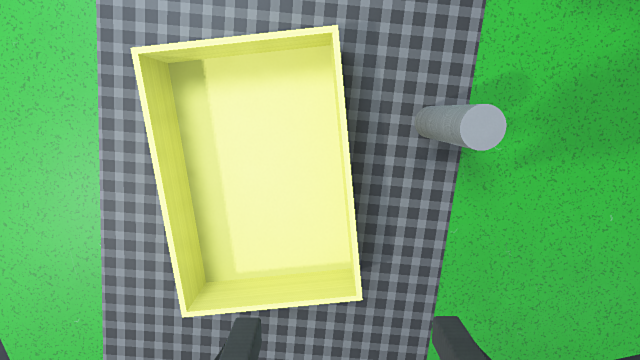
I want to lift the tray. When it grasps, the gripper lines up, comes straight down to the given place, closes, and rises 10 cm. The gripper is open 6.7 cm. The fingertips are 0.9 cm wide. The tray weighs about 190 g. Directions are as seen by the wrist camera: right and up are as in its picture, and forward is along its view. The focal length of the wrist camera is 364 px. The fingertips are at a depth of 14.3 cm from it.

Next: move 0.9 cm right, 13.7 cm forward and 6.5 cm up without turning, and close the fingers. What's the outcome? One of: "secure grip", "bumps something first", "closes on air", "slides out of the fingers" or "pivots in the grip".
secure grip
